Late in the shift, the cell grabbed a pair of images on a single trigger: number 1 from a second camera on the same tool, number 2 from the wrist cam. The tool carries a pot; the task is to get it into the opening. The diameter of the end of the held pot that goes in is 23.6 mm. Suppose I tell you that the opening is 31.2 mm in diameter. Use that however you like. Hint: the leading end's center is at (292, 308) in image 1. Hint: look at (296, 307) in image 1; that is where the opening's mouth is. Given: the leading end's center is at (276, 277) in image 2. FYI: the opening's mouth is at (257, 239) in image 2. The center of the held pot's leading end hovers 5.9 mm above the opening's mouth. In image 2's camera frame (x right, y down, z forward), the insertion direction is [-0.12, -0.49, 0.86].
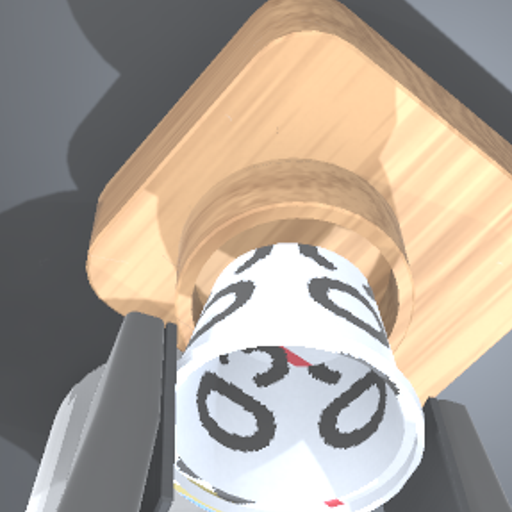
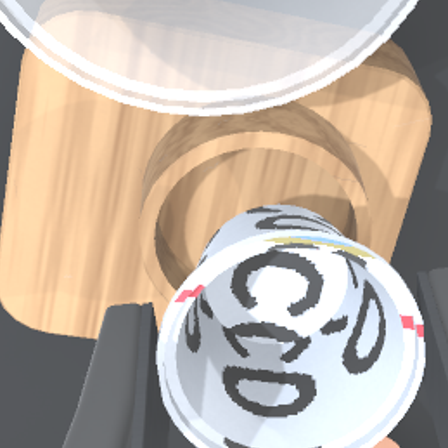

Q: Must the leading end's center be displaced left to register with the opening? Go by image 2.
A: yes
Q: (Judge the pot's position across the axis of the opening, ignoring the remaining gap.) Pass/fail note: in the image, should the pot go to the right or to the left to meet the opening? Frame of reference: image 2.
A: To the left
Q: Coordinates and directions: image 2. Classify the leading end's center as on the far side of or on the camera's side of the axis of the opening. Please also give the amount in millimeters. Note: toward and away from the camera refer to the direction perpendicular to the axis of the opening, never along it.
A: 3.5 mm to the far side
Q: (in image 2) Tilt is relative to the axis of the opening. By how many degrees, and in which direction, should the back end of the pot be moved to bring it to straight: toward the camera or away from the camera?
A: 7°, away from the camera
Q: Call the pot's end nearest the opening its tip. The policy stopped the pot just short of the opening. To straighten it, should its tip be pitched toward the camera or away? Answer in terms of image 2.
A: Its tip should be pitched toward the camera.
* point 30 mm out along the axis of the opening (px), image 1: (307, 442)
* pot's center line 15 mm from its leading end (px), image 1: (288, 382)
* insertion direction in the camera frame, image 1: [-0.09, -0.55, 0.83]
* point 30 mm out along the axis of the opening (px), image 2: (268, 357)
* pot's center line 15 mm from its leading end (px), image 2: (285, 323)
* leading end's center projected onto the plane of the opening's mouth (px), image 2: (273, 256)
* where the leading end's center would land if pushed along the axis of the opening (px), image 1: (291, 285)
